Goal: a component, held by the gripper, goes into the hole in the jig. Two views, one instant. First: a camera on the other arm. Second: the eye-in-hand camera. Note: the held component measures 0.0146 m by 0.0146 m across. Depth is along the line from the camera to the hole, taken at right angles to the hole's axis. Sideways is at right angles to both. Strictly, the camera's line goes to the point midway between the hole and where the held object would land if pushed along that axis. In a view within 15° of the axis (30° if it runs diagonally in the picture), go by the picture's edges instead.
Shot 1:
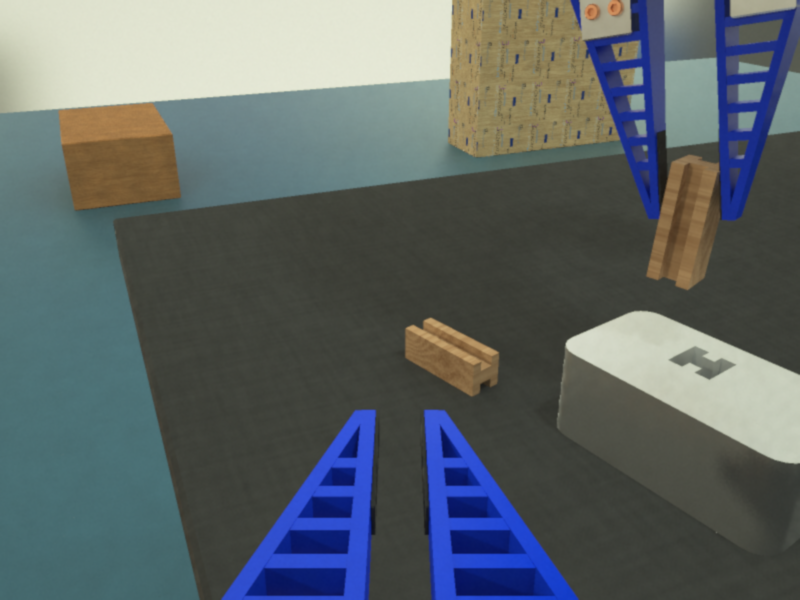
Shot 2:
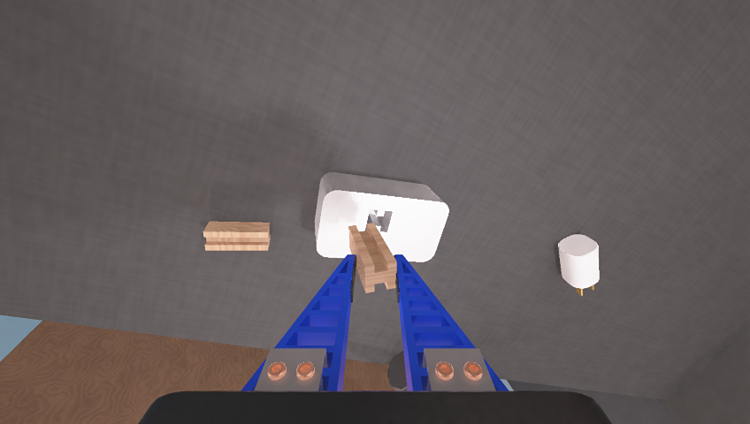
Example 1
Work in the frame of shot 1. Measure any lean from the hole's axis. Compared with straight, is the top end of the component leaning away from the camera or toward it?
Away
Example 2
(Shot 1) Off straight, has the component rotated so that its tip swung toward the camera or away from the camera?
Toward the camera
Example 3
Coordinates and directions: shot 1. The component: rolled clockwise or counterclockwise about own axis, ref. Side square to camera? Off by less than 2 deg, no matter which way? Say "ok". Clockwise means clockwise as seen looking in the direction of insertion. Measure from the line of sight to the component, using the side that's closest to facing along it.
Clockwise
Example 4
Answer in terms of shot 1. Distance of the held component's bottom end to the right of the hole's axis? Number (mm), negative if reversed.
-13.5
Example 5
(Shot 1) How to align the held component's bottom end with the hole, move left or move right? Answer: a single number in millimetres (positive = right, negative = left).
13.5
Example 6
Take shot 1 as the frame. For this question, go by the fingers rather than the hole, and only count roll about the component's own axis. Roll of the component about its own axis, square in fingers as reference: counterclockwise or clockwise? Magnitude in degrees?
0 deg
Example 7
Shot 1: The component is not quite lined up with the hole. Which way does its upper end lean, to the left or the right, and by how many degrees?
To the right, 3°
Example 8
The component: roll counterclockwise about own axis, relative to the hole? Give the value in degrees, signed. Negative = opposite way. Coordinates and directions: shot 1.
12
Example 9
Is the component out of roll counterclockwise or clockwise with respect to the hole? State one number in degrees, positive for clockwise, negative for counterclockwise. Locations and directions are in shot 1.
-12
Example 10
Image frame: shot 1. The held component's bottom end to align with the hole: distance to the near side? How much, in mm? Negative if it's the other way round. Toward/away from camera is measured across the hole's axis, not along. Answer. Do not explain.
10.2
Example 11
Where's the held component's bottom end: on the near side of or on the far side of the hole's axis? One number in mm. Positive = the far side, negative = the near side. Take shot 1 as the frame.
10.2
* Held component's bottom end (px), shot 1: (675,277)
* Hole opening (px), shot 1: (702,362)
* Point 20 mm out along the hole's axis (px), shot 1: (712,309)
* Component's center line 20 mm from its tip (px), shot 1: (688,222)
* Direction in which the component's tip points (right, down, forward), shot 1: [-0.06, 0.90, 0.44]
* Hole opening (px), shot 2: (378,221)
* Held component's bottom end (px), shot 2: (361,235)
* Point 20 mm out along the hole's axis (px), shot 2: (386,236)
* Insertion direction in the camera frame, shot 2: [-0.22, -0.44, 0.87]
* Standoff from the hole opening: 25.1 mm
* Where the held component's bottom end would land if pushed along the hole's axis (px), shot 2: (354,215)
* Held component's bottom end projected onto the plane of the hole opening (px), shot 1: (664,341)
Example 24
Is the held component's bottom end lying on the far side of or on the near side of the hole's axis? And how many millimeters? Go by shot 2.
10.6 mm to the near side
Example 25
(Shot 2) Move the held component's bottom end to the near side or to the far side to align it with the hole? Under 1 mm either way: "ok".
Far side
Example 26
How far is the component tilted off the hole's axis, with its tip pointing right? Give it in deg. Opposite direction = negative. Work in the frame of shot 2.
-3
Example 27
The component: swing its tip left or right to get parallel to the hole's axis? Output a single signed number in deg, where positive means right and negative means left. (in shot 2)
3
